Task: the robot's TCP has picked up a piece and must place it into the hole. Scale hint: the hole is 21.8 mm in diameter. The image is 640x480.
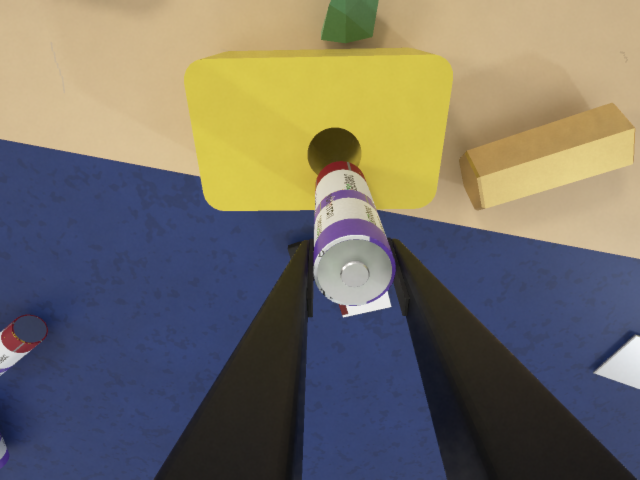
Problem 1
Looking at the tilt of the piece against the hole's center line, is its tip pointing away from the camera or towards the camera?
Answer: away
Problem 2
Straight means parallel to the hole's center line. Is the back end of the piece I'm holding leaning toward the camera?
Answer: Yes.
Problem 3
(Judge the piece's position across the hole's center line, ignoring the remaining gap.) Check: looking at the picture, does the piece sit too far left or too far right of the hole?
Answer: Too far right
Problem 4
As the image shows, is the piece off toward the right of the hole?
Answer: Yes
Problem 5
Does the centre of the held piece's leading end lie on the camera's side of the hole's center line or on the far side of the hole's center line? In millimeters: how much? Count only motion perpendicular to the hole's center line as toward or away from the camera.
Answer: 13.1 mm to the far side
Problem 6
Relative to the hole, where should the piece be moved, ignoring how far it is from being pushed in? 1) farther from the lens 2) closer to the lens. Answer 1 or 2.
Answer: 2
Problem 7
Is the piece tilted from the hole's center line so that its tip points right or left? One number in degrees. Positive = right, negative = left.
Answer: -1
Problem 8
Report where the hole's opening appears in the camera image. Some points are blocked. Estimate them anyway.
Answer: (334, 154)
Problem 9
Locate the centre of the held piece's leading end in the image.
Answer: (340, 185)
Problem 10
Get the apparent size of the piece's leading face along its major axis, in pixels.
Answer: 50
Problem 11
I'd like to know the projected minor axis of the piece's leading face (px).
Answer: 48
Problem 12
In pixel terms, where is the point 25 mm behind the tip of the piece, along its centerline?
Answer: (344, 207)
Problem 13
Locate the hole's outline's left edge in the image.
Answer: (307, 158)
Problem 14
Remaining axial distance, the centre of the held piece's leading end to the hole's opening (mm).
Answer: 0.7 mm
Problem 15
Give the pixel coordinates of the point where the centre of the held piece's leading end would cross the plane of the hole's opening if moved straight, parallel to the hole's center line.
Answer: (340, 185)
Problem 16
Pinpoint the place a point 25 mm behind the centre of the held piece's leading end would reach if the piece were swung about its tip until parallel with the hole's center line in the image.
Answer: (343, 211)
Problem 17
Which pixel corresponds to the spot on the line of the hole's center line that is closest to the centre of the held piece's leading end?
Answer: (334, 155)
